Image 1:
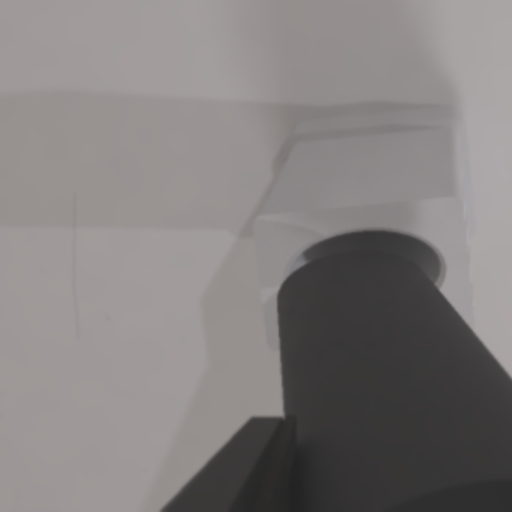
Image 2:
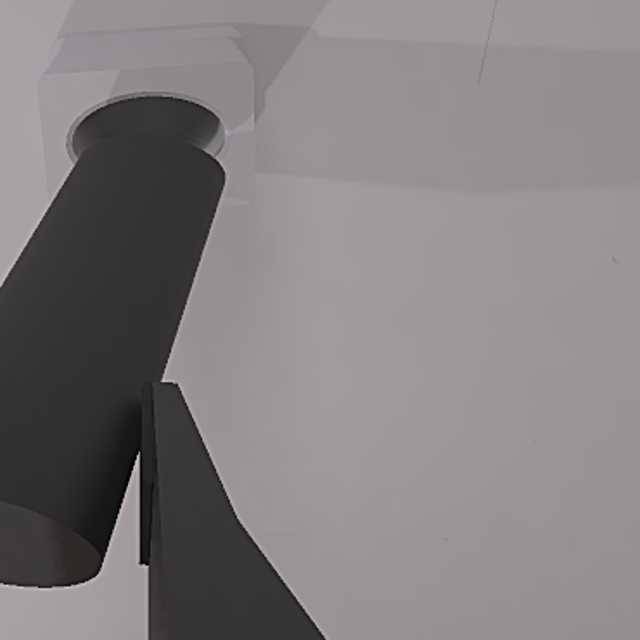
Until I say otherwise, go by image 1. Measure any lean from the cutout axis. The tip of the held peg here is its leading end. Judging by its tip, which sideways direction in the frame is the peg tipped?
Left

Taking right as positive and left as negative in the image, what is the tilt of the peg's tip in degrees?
-9.2°

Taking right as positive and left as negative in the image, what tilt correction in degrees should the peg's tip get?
9.2°

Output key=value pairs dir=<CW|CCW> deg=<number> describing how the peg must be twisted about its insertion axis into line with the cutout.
dir=CCW deg=5.6

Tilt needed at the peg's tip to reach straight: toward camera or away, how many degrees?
Toward, 16.5°

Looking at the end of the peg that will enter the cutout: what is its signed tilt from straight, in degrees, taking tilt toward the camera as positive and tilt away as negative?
-16.5°

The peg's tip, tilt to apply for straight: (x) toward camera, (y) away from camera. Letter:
x

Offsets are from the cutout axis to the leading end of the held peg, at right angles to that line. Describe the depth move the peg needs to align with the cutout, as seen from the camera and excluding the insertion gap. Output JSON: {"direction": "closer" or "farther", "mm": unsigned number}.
{"direction": "farther", "mm": 3}

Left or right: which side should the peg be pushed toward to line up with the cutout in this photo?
right

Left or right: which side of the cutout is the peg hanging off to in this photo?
left

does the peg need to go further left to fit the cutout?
no
